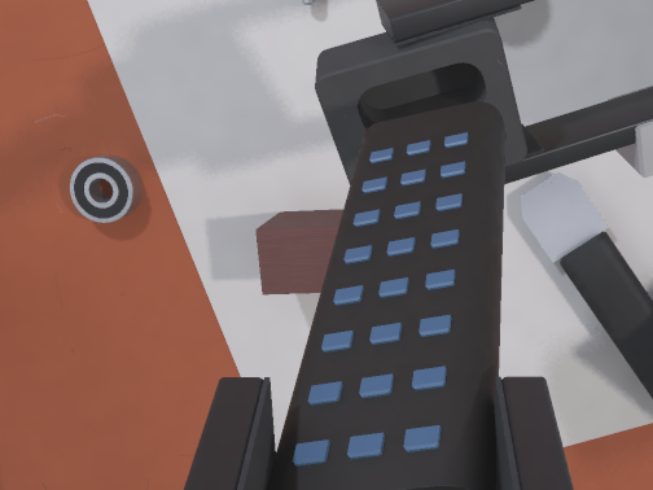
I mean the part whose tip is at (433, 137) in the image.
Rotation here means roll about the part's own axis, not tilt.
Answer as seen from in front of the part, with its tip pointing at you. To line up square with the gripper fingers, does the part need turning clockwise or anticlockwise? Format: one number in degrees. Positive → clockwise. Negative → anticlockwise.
-17
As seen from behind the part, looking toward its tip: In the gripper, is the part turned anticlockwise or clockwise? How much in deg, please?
Anticlockwise, 17°
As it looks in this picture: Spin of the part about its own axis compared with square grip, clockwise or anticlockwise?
Anticlockwise
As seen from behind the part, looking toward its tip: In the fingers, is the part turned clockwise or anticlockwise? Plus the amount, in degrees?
Anticlockwise, 17°
